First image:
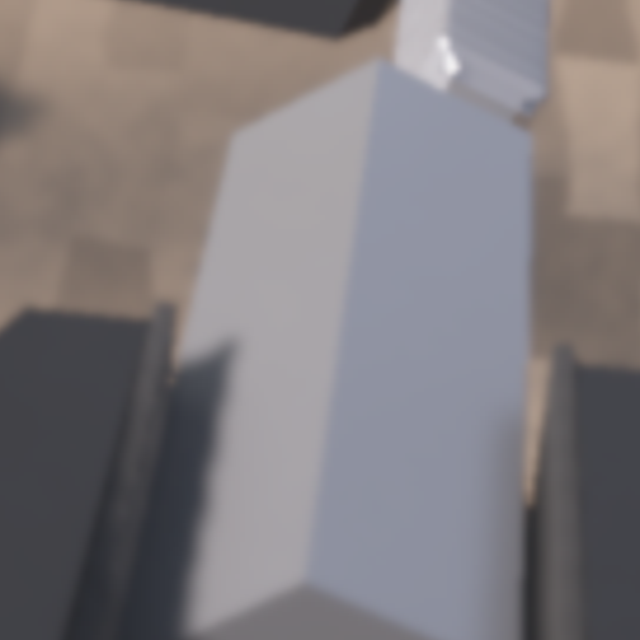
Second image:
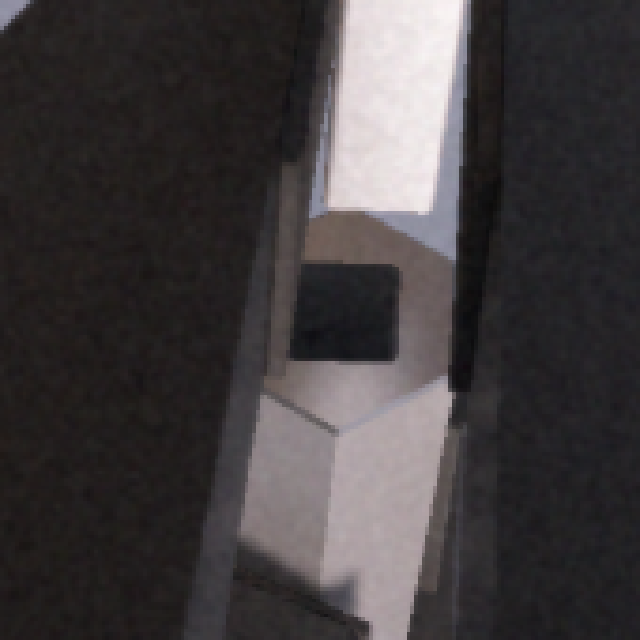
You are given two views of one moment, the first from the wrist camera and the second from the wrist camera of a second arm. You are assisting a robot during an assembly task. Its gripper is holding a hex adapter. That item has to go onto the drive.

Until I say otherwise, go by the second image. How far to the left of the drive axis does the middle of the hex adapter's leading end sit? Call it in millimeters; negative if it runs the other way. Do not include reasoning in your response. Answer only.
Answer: 1.1

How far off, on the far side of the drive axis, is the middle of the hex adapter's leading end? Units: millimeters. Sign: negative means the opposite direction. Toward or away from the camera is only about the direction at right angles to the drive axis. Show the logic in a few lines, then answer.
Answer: The second image: leading end at (343, 311), drive at (378, 176)
The first image: leading end at (385, 205), drive at (466, 123)
Let g be the gap along the axis, d the offset away from the second image's camera, and s the offset to the right in the second image
s ≈ -1.1 mm
In the second image it looks 8.1 mm out along the axis: 0.57 g - 0.82 d - 0.01 s = 8.1
In the first image it looks 4.2 mm out along the axis: 0.46 g + 0.32 d - 0.83 s = 4.2
Solving: g = 9.4 mm, d = -3.3 mm
So: -3.3
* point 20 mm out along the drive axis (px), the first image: (451, 331)
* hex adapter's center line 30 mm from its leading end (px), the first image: (336, 598)
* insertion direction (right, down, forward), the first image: [-0.01, -0.49, 0.87]
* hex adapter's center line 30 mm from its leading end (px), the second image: (317, 539)
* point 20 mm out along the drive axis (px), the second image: (355, 354)
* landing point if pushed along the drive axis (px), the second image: (353, 222)
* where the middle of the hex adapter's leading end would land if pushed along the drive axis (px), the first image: (396, 114)
